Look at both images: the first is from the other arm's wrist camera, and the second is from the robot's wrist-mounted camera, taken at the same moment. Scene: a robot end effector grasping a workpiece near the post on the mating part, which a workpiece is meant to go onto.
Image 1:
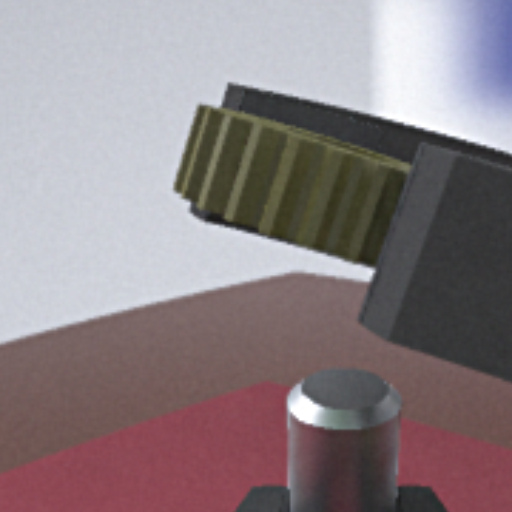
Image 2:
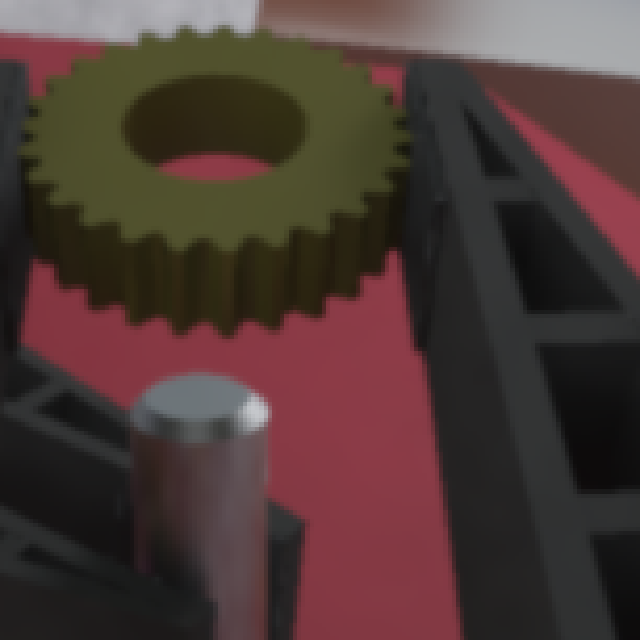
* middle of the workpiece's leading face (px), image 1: (331, 231)
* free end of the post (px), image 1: (345, 388)
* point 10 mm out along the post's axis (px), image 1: (346, 296)
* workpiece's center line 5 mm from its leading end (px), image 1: (348, 181)
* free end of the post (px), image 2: (197, 396)
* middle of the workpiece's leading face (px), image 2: (215, 207)
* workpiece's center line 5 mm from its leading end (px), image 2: (215, 155)
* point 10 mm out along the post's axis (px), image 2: (195, 284)
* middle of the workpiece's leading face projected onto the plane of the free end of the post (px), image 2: (217, 392)
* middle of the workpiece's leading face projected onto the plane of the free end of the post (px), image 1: (329, 383)
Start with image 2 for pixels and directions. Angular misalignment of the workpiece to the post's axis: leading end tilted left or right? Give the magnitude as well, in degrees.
0°
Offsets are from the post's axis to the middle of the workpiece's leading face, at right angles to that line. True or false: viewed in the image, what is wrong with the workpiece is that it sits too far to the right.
True
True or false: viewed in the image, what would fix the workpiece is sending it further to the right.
False
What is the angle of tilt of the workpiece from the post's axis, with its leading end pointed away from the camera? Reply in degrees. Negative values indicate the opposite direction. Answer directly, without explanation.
+21
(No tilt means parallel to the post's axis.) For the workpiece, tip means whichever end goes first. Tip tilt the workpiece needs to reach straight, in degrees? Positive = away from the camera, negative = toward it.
-21°
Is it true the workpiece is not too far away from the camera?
No
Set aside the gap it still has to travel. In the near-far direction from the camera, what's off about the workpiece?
It's too far from the camera.
